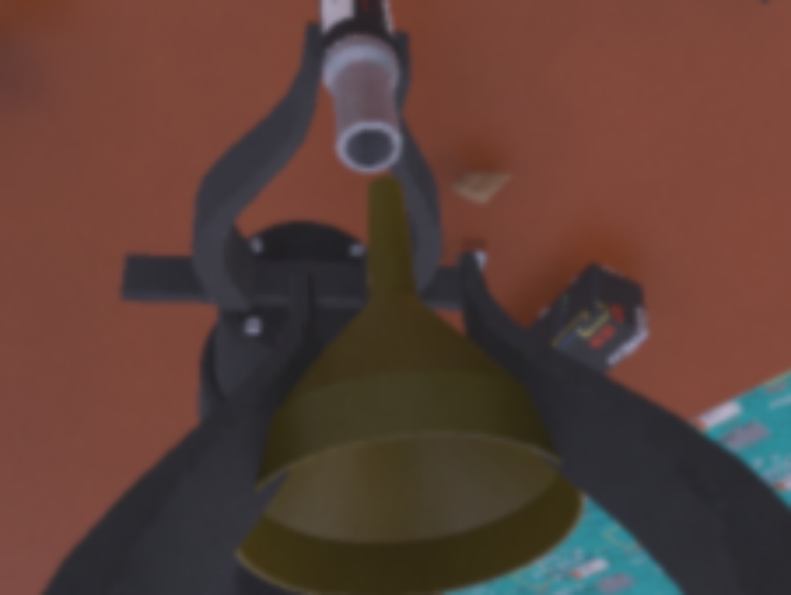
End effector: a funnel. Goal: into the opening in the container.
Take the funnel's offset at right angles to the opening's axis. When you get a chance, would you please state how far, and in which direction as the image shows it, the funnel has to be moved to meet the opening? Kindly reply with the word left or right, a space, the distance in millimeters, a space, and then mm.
left 2 mm
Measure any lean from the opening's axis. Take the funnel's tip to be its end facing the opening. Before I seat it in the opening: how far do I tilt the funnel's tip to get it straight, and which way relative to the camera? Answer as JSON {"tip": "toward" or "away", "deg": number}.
{"tip": "away", "deg": 4}
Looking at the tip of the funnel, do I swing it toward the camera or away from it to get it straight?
Away
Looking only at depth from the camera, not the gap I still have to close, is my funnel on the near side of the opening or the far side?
It's on the far side.
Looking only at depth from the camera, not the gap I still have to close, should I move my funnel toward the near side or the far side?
Toward the near side.
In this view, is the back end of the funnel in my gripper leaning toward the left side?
Yes
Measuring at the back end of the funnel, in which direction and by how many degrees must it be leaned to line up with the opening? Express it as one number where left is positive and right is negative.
-2°
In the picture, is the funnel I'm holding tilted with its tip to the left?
No
